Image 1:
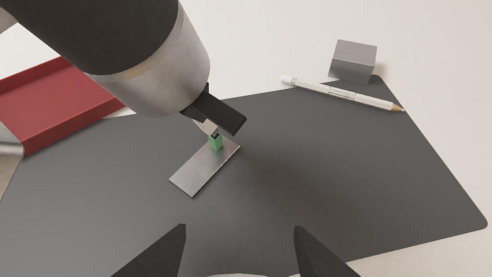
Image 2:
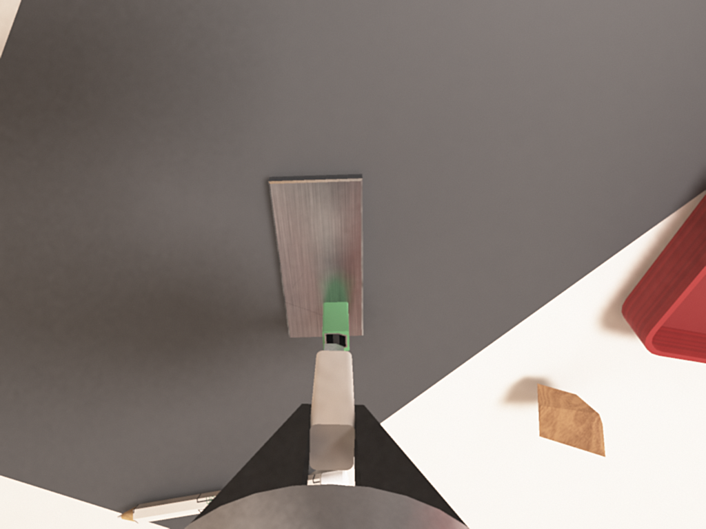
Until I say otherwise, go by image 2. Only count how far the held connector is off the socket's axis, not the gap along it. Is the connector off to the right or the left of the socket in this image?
The left
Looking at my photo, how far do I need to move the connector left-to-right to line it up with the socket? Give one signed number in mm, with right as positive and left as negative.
+1 mm
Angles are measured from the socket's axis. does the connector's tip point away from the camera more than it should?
yes
